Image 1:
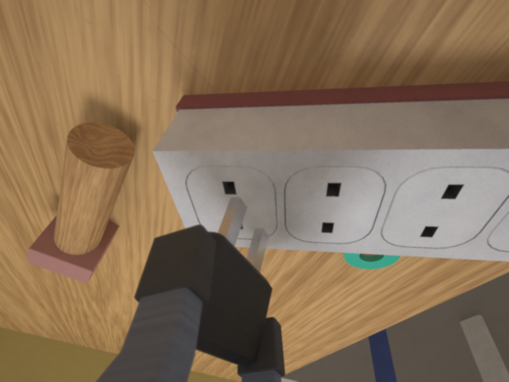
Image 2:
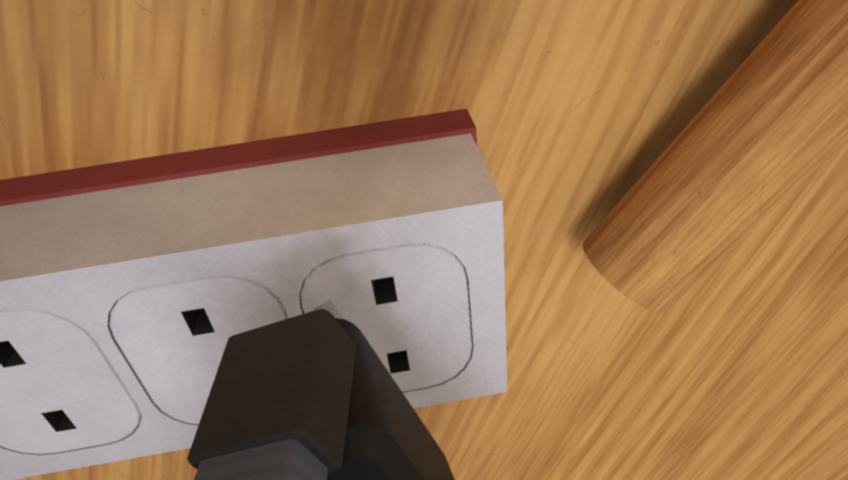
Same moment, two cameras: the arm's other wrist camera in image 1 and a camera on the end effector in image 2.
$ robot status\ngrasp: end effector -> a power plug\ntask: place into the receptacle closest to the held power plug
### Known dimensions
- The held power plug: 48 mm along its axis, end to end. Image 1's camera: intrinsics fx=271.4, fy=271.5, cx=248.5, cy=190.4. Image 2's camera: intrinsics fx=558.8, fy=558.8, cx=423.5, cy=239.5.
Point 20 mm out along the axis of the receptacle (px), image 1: (224, 248)
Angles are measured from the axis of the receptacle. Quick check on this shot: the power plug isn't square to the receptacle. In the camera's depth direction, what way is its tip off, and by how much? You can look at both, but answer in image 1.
Toward the camera, 12°
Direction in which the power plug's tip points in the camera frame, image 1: [0.27, -0.80, 0.54]
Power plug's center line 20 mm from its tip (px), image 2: (372, 414)
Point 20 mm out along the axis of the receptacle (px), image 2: (400, 402)
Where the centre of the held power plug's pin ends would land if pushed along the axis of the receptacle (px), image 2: (354, 334)
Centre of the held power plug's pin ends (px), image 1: (251, 217)
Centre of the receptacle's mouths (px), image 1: (233, 207)
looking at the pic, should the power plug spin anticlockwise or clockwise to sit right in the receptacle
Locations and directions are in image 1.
clockwise
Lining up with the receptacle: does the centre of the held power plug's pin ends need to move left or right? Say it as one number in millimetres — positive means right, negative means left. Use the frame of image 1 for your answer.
-8.0
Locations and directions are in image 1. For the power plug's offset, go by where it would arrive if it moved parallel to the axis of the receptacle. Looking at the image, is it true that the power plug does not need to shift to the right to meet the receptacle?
Yes
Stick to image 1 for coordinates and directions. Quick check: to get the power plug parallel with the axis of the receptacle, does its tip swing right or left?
Left
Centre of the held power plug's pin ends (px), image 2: (355, 351)
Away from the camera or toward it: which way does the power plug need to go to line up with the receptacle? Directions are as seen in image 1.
away
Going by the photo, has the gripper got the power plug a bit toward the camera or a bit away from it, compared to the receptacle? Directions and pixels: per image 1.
A bit toward the camera, 1.9 mm.
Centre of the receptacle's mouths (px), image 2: (391, 328)
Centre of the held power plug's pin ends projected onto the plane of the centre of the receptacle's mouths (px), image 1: (253, 208)
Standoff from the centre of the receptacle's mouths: 5.0 mm
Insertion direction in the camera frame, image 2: [-0.13, -0.58, 0.81]
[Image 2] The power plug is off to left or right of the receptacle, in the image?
Left
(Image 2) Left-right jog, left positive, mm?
-8.2 mm
